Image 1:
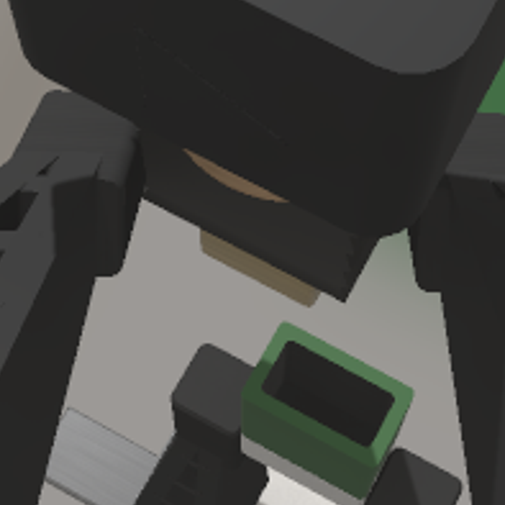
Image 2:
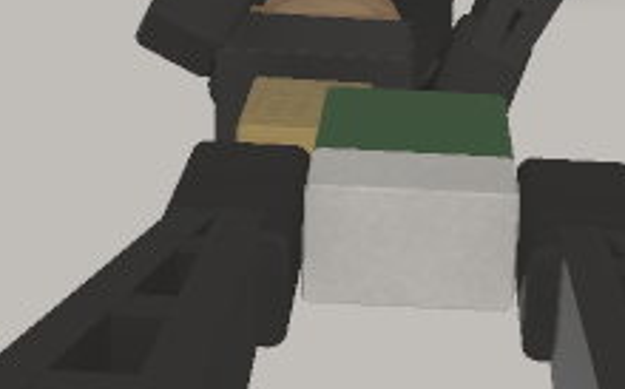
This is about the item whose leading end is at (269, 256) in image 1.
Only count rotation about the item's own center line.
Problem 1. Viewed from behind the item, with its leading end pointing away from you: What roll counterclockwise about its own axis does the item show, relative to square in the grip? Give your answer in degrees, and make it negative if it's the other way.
-26
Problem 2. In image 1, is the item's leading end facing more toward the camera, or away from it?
Away
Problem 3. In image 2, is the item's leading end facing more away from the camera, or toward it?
Toward
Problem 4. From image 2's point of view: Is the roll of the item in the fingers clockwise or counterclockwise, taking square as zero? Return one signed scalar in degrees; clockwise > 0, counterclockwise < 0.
-26
